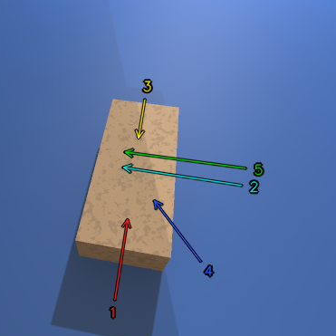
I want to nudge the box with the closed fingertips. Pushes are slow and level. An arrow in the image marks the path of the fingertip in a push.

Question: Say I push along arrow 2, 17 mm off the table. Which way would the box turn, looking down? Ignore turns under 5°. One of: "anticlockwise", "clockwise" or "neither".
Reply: neither
